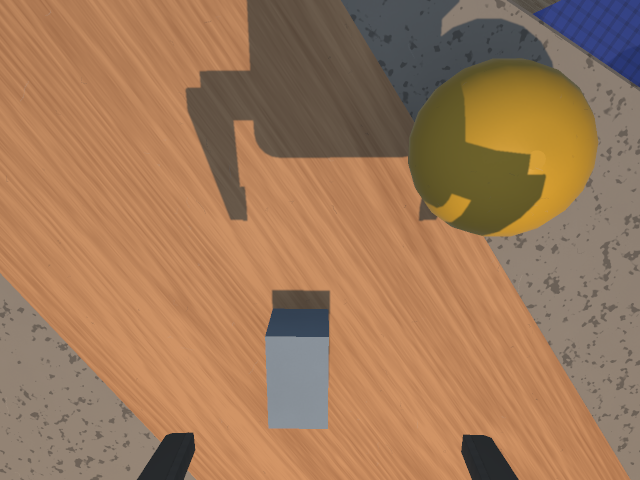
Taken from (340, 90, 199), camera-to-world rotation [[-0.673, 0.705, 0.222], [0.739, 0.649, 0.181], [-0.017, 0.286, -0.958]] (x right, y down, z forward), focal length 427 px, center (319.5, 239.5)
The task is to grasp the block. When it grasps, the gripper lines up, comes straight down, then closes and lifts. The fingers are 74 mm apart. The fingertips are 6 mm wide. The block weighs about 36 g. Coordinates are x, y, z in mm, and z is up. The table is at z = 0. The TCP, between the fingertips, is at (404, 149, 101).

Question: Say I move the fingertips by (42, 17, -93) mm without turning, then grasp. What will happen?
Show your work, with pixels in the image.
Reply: Open fingertips: (224, 376) and (367, 377)
Their height above the table: 9 mm
Way in: clear.
The fingers overlap it by 20 mm from their tips.
Width at the pads: 28 mm
Once gripped, the pads press on it head-on.
Weight: about 36 g
Center of mass: (299, 367), 9 mm horizontally from the middle of where it's gripped
The pads can hold that.
Answer: It's held firmly, and lifts cleanly.
